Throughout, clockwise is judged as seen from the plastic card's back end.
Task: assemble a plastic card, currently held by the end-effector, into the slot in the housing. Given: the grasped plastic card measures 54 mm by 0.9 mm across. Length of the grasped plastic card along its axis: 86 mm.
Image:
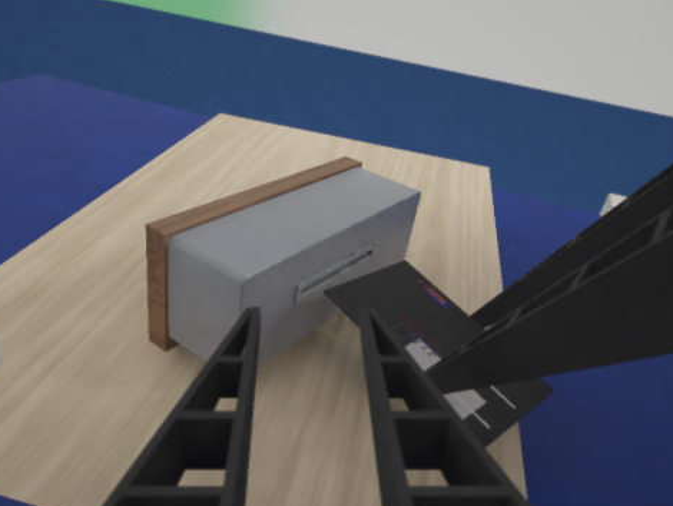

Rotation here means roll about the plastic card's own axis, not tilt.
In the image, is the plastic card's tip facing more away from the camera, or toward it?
away

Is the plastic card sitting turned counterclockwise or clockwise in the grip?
counterclockwise
